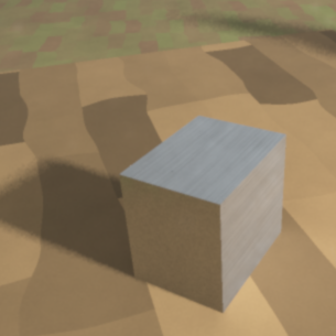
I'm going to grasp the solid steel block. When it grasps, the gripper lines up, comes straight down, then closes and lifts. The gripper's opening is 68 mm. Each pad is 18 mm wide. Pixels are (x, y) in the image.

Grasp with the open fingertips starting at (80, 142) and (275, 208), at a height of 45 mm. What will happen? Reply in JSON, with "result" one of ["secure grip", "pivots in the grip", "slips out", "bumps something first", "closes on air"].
{"result": "closes on air"}
